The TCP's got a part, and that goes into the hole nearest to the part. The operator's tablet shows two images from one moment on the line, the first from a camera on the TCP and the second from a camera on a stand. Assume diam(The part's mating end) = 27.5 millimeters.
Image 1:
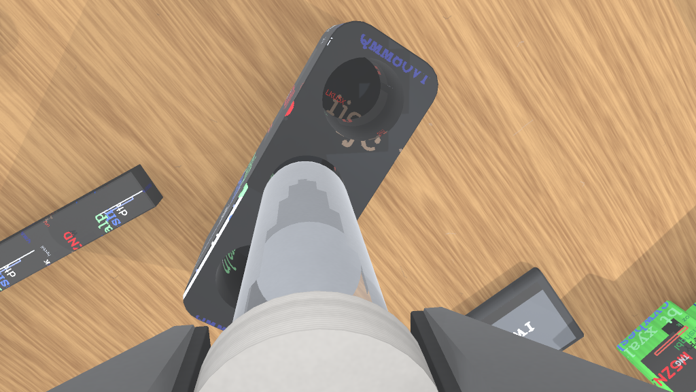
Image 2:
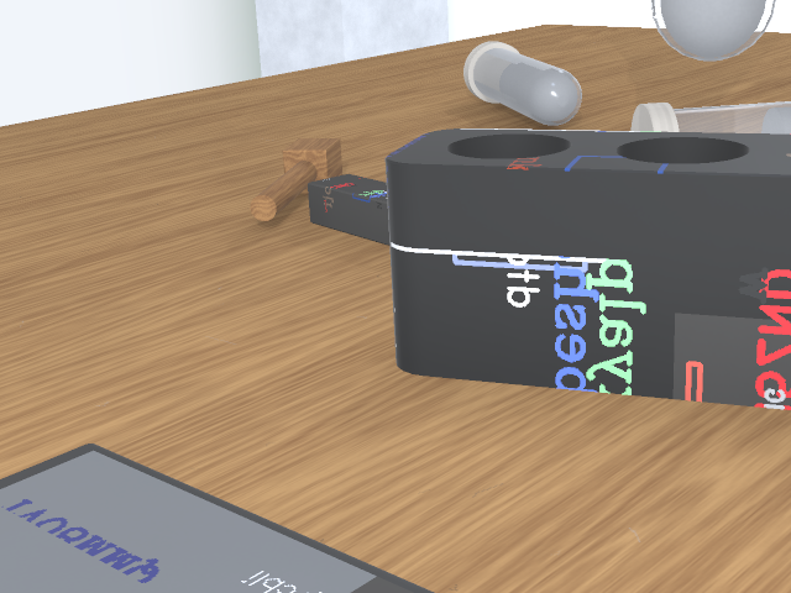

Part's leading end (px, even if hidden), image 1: (304, 192)
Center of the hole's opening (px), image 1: (306, 193)
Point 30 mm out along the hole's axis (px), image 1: (309, 221)
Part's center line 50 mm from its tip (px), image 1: (307, 248)
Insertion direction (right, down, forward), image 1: [-0.11, -0.30, 0.95]
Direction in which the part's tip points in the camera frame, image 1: [-0.10, -0.28, 0.95]
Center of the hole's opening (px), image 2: (682, 149)
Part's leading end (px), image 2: (710, 59)
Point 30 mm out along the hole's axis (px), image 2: (685, 18)
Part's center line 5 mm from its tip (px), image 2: (711, 37)
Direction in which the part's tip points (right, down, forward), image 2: [0.03, 0.95, 0.30]
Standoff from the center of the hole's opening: 20.1 mm
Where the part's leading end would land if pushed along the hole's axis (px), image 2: (707, 146)
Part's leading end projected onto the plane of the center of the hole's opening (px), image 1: (303, 177)

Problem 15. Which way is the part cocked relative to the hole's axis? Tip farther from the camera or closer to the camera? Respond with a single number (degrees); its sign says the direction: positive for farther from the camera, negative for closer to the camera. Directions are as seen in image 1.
1.3

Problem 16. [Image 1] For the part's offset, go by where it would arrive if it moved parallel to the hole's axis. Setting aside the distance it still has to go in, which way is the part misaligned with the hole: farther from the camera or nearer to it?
Nearer
